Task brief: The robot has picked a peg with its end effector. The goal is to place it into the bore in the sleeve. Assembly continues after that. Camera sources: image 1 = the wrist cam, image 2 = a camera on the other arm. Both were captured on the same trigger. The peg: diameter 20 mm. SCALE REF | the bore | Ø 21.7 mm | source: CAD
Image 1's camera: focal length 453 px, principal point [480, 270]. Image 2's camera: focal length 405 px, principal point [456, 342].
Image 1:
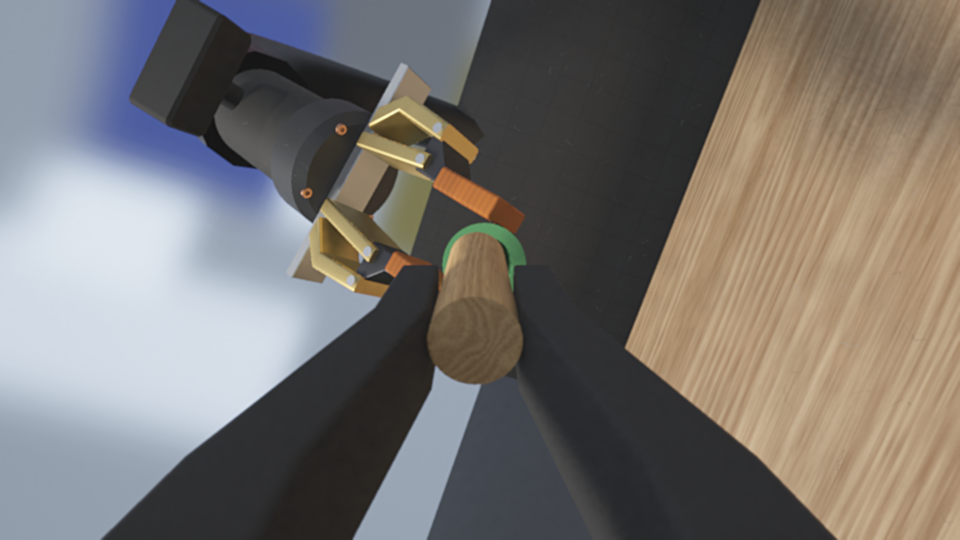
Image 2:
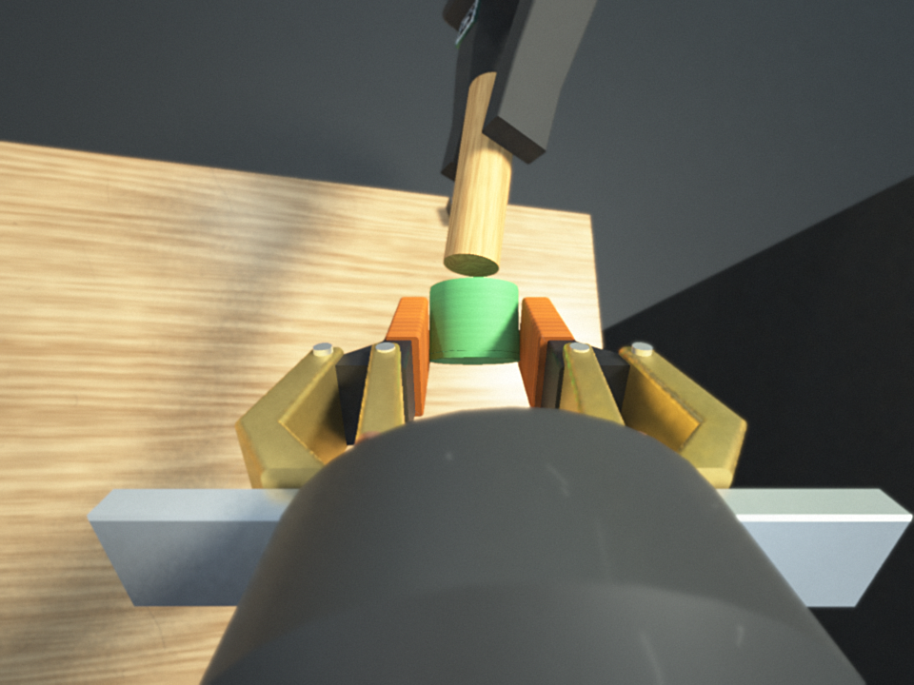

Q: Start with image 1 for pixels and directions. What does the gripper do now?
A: Tilt the peg's tail end 9° toward the top of the picture, pivoting on its leading end. Move the peg 2.7 mm to the right and 2.9 mm toward the bottom of the picture. Then guide it straight in.
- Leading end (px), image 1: [477, 259]
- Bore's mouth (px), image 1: [484, 265]
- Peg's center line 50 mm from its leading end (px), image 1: [475, 305]
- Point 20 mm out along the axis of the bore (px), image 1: [484, 270]
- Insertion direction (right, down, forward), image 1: [0.01, -0.11, 0.99]
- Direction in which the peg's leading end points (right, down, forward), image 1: [0.00, -0.26, 0.96]
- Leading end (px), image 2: [471, 266]
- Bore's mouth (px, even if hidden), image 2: [473, 290]
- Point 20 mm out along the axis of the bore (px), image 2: [473, 236]
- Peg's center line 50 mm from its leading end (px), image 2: [487, 144]
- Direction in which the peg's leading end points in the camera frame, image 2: [-0.13, 0.97, -0.21]
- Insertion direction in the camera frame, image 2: [0.00, 0.99, -0.13]
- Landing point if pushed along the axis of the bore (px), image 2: [471, 287]
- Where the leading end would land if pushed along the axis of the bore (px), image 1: [477, 257]
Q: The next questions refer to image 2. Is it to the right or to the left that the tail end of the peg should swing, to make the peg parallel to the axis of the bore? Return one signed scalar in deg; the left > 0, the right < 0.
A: 7
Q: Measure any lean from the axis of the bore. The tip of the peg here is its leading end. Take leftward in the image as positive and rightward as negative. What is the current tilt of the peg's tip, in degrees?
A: 7°
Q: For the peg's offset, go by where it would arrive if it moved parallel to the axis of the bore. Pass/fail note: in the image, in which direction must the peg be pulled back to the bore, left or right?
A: Right
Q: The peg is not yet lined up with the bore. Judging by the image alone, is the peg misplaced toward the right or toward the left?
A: Toward the left
